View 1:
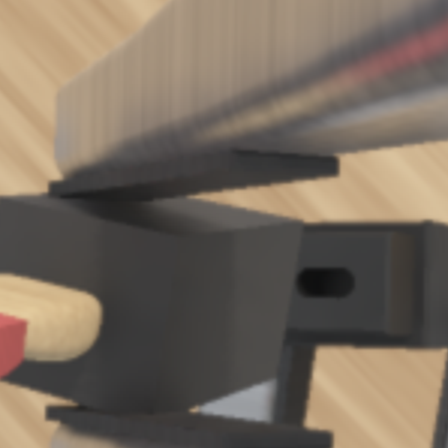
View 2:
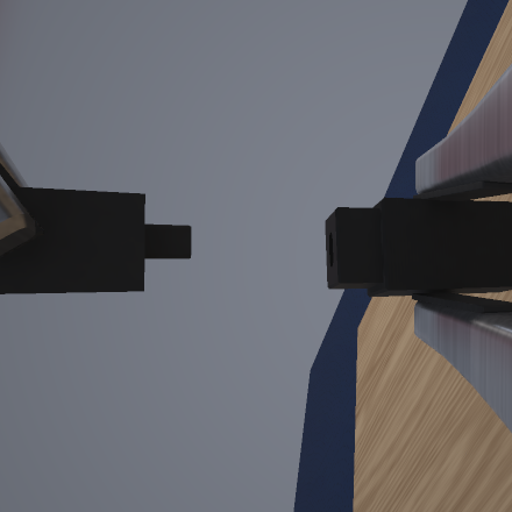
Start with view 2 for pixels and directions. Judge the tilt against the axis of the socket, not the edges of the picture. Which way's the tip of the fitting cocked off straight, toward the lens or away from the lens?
Away
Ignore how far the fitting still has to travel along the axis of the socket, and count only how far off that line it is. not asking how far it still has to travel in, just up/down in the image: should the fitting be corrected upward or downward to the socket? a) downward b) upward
a
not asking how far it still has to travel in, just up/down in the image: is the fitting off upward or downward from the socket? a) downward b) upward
b
